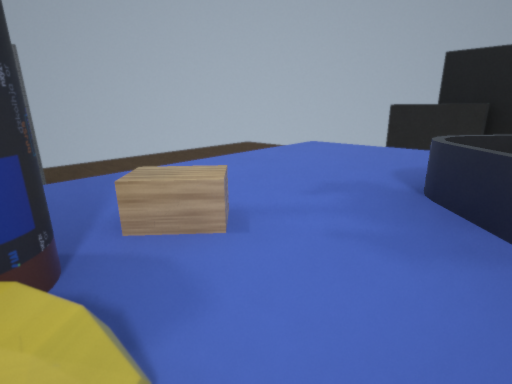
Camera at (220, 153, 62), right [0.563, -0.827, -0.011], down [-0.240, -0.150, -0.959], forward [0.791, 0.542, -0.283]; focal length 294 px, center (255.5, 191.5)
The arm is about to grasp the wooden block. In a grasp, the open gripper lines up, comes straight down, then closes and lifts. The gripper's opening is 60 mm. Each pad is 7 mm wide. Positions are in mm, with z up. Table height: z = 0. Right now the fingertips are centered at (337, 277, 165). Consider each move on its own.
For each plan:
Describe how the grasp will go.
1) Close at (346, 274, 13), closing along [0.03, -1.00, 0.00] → It slips out as the fingers close.
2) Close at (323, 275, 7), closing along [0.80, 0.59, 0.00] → It's held firmly, and lifts cleanly.
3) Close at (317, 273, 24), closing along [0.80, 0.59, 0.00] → It's held firmly, and lifts cleanly.
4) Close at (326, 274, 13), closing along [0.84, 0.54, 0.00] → It's held firmly, and lifts cleanly.
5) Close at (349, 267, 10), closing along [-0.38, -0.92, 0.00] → It slips out as the fingers close.
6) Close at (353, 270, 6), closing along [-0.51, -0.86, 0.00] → It slips out as the fingers close.
